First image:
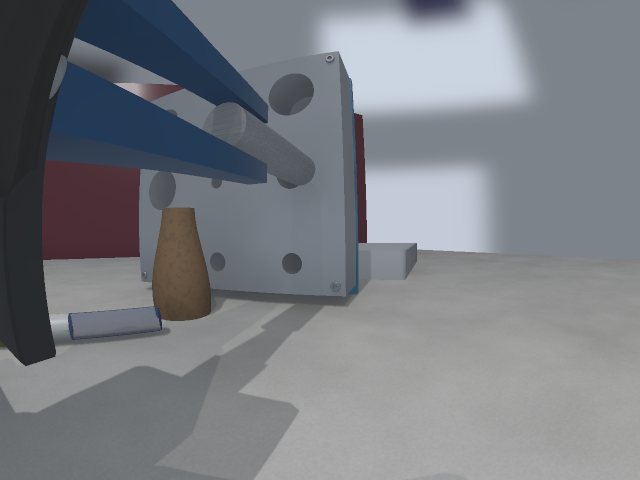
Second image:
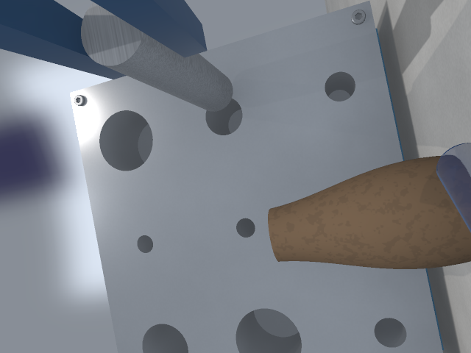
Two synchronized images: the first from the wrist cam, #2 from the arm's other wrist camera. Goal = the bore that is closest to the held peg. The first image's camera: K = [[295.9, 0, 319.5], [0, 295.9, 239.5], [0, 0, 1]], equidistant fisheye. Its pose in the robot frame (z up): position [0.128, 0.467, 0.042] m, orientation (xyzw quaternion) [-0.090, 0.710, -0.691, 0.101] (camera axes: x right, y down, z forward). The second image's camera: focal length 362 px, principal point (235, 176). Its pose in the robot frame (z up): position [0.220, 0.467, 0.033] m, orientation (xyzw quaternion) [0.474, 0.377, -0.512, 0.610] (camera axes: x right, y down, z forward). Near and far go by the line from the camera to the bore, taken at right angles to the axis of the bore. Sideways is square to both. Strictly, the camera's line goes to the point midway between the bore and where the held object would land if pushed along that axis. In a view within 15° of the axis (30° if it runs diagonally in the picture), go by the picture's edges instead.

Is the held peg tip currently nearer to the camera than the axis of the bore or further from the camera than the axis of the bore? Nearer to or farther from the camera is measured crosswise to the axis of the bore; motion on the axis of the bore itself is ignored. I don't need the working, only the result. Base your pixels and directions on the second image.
Further
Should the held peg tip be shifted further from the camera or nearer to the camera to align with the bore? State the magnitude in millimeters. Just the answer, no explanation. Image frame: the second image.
5.6 mm nearer
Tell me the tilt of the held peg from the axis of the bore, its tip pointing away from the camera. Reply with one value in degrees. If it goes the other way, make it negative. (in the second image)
0.0
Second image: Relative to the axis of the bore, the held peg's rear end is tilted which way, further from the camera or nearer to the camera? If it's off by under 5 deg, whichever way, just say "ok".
ok
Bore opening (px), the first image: (290, 173)
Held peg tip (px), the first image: (300, 170)
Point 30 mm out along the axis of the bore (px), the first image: (267, 162)
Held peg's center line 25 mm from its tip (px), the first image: (282, 159)
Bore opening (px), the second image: (223, 116)
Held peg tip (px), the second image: (214, 91)
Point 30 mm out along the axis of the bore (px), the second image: (199, 105)
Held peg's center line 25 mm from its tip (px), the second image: (191, 78)
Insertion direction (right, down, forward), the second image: [0.27, -0.03, 0.96]
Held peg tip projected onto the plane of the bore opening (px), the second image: (220, 95)
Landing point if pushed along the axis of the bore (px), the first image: (305, 173)
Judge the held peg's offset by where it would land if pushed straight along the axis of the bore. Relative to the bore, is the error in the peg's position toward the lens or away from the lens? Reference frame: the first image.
Toward the lens
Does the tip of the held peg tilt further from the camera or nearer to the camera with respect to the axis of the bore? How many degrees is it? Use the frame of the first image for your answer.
0.0 deg
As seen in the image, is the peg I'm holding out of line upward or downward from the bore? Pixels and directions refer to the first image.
upward
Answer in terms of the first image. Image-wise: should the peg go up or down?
Down
